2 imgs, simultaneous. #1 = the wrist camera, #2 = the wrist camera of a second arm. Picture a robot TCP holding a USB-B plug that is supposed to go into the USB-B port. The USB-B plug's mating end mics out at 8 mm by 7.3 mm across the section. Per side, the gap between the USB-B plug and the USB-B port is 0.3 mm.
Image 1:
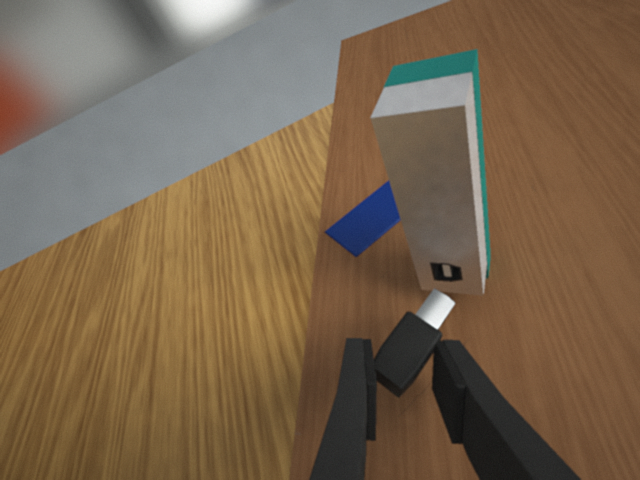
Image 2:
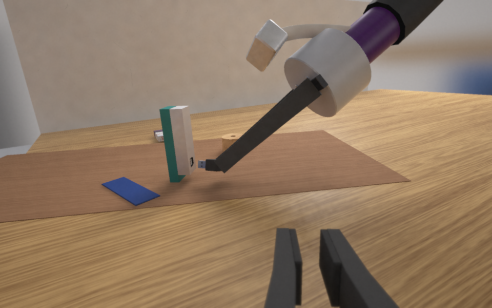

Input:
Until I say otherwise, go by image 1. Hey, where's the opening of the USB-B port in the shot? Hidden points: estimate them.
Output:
(446, 272)
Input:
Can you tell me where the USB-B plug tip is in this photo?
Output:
(442, 300)
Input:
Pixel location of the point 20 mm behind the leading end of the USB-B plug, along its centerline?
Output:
(408, 348)
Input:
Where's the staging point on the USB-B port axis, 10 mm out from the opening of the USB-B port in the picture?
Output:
(441, 298)
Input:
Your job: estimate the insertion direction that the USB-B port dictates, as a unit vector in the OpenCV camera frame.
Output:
[0.34, -0.76, 0.56]
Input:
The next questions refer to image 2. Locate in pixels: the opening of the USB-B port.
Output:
(191, 161)
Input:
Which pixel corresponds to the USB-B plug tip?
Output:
(199, 164)
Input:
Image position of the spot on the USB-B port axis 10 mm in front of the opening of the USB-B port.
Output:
(200, 161)
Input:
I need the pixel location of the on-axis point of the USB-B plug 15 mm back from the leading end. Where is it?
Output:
(210, 164)
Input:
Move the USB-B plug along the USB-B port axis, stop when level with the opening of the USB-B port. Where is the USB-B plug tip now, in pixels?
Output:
(192, 164)
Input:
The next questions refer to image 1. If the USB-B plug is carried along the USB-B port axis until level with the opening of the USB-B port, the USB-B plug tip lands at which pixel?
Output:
(447, 277)
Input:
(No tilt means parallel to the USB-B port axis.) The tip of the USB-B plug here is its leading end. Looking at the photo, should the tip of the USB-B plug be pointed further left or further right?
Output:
It should be pointed further left.
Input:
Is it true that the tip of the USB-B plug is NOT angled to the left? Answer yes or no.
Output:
yes
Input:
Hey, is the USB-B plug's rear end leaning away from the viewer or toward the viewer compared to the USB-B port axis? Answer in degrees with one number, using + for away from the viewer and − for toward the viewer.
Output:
0
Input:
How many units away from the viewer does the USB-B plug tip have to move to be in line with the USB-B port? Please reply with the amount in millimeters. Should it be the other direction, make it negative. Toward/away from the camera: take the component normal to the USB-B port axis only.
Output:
-2.6
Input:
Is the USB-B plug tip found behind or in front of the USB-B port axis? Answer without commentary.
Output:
behind
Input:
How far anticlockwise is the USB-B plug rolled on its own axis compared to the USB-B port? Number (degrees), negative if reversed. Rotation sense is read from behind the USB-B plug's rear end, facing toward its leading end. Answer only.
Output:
-18
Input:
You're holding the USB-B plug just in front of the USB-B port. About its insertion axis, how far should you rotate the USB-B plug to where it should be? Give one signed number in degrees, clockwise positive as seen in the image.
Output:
-18°
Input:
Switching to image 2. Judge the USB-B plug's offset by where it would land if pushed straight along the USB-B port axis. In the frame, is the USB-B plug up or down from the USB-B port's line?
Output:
It's down from the line in the frame.
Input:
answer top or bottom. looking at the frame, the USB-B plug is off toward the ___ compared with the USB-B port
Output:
bottom
